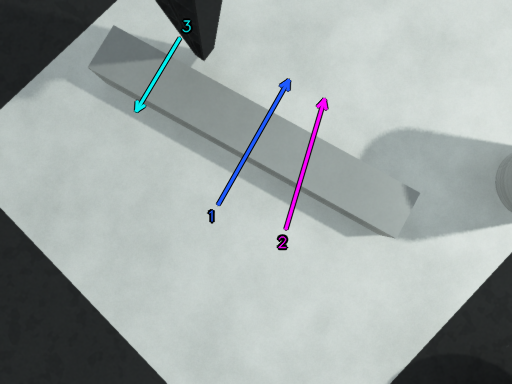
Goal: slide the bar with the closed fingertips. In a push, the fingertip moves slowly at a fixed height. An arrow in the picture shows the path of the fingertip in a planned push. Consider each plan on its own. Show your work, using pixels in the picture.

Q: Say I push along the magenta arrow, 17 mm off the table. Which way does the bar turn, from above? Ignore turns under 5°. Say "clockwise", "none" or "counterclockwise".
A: Center of mass: [251, 134]
Path: [286, 228] to [324, 99]
Looking along the push, its line passes 40 mm right of the center of mass.
Pushing on the right turns it counterclockwise.
Answer: counterclockwise

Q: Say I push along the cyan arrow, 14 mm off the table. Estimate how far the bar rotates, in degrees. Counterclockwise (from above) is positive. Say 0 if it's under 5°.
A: Center of mass: [251, 134]
Path: [179, 38] to [136, 110]
Looking along the push, its line passes 77 mm right of the center of mass.
Pushing on the right turns it counterclockwise.
Answer: 20
